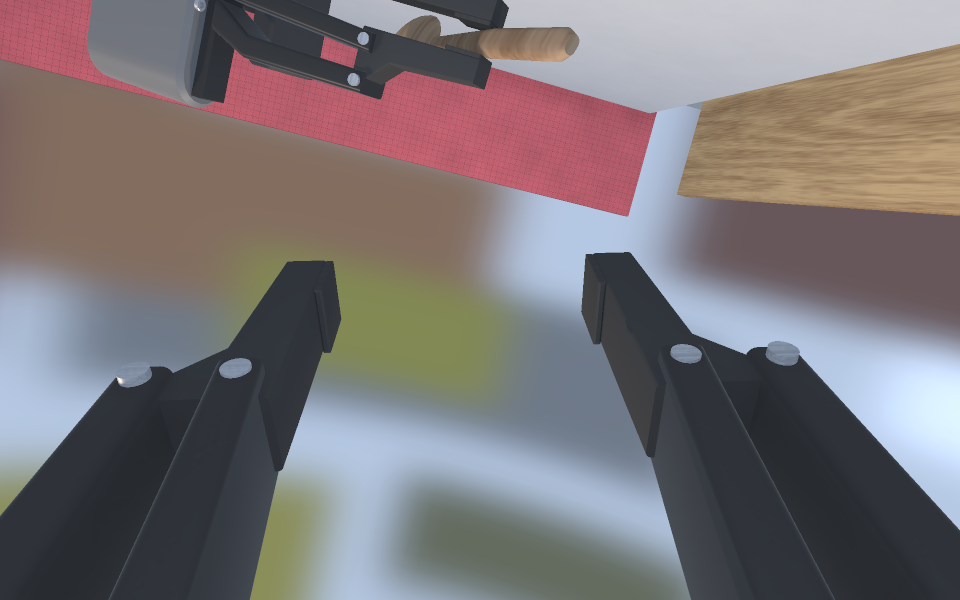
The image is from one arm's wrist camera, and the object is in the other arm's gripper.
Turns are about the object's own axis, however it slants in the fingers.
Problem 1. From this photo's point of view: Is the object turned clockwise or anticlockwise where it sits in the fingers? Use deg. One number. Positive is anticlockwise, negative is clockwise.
-18

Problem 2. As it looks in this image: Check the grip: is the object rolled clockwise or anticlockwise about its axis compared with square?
Clockwise

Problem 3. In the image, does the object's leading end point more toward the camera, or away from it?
Toward

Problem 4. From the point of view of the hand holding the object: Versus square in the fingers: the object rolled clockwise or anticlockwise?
Anticlockwise

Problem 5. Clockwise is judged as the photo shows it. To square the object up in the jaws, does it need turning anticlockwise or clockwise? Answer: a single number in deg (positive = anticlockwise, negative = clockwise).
18
